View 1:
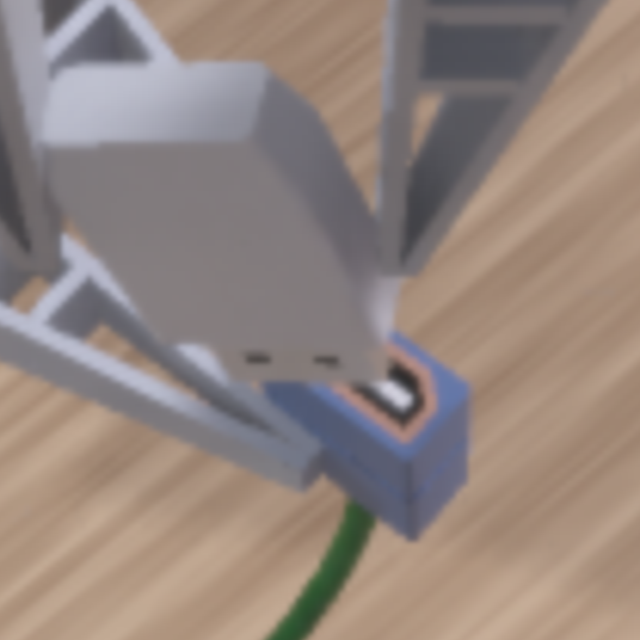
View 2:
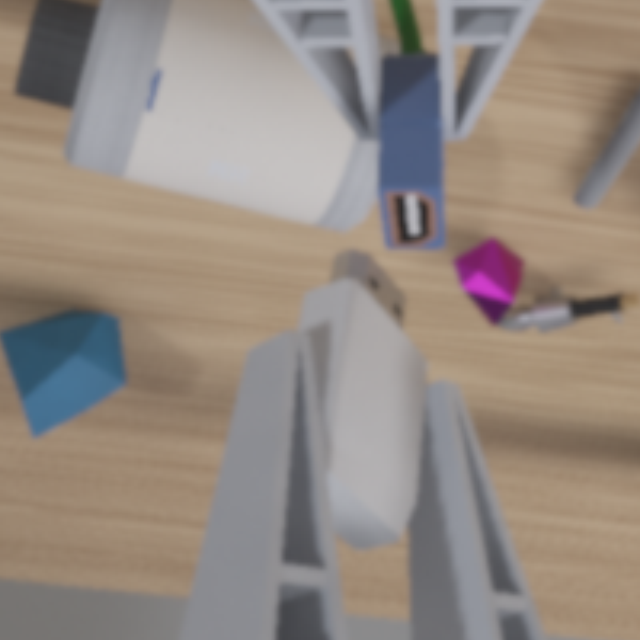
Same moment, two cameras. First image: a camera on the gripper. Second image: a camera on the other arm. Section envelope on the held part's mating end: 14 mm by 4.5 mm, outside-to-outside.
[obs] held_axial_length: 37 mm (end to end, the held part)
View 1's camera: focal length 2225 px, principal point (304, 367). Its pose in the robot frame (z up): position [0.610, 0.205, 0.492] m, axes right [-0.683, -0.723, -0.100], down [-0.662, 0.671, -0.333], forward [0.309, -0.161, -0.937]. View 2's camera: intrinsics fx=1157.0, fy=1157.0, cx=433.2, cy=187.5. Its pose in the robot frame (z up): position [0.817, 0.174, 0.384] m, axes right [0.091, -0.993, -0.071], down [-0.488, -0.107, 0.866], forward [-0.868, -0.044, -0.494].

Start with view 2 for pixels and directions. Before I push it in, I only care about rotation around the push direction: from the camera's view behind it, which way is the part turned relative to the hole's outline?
Counterclockwise
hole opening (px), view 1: (359, 363)
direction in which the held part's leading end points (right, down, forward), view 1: [0.31, 0.49, 0.81]
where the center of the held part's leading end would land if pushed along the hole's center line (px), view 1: (319, 404)
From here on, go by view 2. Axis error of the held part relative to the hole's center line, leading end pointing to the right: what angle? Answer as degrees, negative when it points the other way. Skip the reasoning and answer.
+5
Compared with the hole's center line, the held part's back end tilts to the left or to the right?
left
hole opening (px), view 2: (412, 219)
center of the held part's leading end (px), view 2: (375, 278)
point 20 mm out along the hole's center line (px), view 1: (349, 266)
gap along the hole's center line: 9.6 mm
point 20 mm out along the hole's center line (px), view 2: (411, 347)
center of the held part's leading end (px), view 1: (313, 361)
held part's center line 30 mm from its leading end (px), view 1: (186, 159)
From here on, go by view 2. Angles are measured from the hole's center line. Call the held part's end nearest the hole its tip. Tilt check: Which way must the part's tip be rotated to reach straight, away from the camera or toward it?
The tip must be rotated 16° toward the camera.
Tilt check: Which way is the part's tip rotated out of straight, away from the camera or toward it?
The tip is rotated 16° away from the camera.
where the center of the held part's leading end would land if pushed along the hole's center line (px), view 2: (376, 219)
